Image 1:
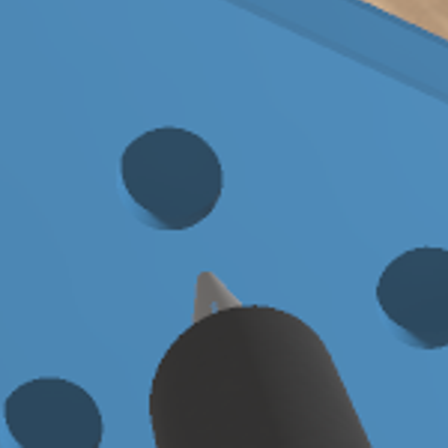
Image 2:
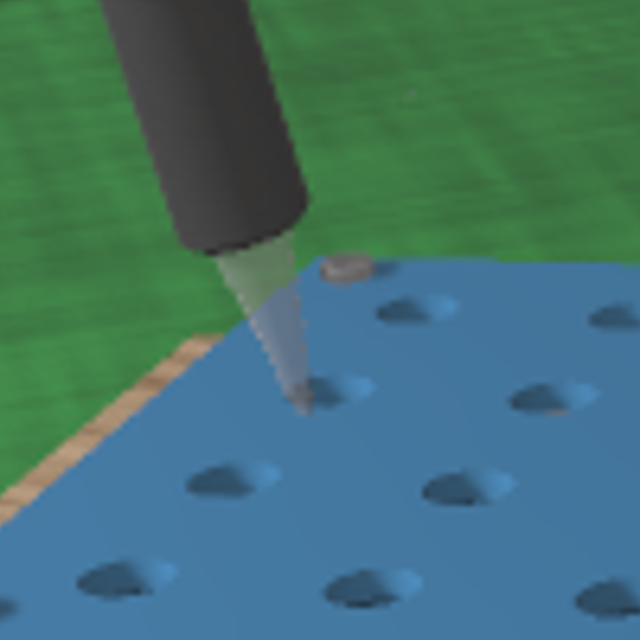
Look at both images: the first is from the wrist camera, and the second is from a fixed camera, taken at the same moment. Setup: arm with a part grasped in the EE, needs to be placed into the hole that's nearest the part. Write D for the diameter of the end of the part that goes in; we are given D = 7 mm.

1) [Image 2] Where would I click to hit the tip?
(307, 413)
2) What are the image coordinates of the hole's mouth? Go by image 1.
(169, 179)
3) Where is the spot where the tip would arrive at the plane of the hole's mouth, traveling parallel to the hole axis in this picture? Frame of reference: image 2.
(322, 587)
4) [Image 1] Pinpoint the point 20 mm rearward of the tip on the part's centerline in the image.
(247, 407)
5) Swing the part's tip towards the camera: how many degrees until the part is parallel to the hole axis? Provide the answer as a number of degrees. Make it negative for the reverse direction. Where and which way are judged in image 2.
1
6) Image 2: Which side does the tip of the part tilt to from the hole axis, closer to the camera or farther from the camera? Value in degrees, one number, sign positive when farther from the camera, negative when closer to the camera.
1
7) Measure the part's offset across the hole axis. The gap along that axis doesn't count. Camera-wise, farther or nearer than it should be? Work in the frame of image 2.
Farther
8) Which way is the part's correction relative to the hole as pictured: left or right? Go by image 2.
Right
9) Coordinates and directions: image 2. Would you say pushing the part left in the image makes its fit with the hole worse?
Yes
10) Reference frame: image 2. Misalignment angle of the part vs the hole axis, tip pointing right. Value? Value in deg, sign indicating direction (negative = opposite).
12
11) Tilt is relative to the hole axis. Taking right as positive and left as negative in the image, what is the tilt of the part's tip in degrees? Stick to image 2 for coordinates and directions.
12°
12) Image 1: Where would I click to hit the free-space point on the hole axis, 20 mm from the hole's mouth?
(140, 280)
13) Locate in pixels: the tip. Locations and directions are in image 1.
(206, 280)
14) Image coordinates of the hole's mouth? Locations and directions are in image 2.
(372, 587)
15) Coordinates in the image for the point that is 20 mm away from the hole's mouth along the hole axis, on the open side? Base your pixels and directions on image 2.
(354, 370)
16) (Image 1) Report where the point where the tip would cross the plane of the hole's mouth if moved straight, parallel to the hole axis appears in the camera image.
(222, 199)
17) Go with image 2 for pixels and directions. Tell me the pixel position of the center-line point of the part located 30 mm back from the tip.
(205, 97)
